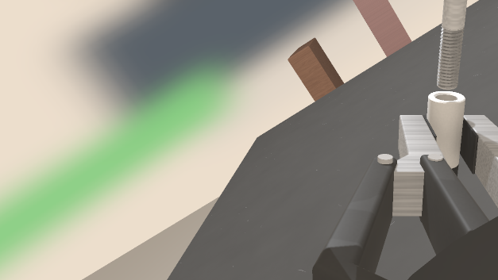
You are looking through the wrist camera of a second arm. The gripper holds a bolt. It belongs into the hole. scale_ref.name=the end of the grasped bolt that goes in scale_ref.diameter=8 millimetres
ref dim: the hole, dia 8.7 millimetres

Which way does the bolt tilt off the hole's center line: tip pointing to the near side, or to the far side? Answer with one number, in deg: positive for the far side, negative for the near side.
+9
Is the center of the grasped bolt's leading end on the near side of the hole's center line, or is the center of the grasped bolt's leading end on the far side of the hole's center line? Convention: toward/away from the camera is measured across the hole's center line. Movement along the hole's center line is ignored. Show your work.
Tip at [446, 85], hole at [446, 96]
Gap along the axis ≈ 6.0 mm
Pushed straight in, it lands at [445, 100]
Its miss has a component of 4.0 px to the near side
Scale that way ≈ 0.85 px/mm
Offset = 4.0 / 0.85 = 4.7 mm
=> Near side
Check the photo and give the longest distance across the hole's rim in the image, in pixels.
23 px
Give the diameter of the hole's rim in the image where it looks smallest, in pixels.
7 px
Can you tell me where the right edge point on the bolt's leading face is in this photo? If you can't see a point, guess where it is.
[457, 86]
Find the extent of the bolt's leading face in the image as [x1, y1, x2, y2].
[436, 80, 457, 90]
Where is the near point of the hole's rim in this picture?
[446, 100]
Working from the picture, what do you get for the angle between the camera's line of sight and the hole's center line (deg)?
71°
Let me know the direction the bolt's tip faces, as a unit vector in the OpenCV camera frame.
[0.03, 0.85, 0.53]
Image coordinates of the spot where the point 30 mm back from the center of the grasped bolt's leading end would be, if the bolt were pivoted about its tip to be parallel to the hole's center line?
[453, 3]
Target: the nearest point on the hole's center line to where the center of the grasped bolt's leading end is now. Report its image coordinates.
[448, 81]
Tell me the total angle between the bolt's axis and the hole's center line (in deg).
9°
